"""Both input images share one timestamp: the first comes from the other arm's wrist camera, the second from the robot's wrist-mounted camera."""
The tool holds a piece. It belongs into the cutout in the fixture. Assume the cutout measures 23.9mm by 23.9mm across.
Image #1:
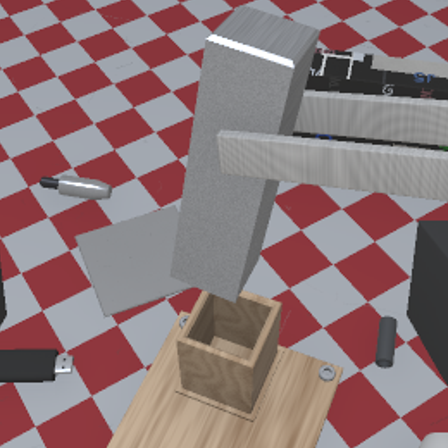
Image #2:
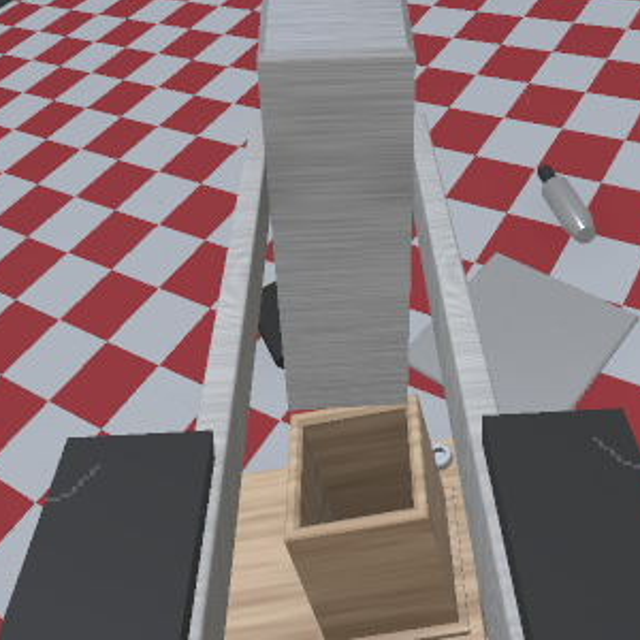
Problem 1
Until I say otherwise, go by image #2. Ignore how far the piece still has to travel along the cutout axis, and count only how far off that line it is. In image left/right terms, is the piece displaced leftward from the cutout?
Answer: No
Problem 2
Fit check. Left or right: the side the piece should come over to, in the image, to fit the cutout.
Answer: Left
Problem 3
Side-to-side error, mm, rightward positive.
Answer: 5 mm
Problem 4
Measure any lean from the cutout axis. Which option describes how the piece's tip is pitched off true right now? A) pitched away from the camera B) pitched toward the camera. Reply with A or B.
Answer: A
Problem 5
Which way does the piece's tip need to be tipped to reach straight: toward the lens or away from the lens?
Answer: Toward the lens, by 8°.
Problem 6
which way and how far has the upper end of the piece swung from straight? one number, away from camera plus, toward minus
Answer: -8°
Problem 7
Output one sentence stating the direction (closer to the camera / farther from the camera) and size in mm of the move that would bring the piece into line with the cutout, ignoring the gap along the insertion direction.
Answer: Move it 6 mm closer to the camera.
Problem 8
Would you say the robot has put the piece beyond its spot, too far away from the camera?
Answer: Yes
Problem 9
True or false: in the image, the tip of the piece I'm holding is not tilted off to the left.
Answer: False
